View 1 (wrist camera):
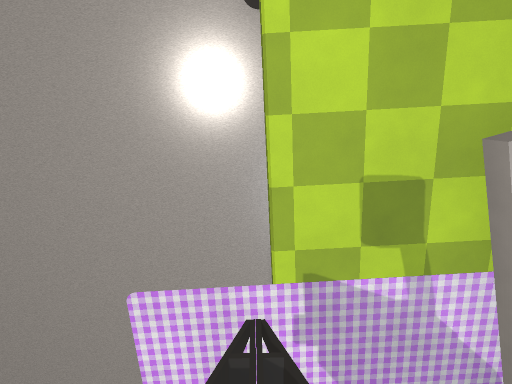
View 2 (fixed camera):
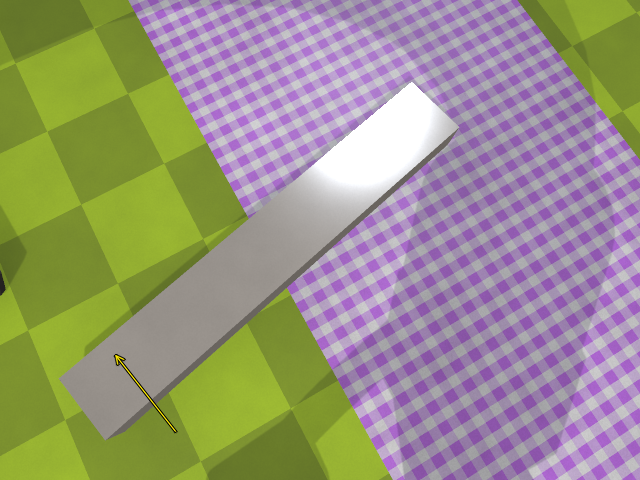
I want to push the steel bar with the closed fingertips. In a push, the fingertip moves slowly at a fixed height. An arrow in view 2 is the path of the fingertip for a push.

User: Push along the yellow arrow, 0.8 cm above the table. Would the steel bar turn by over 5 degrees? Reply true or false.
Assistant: true
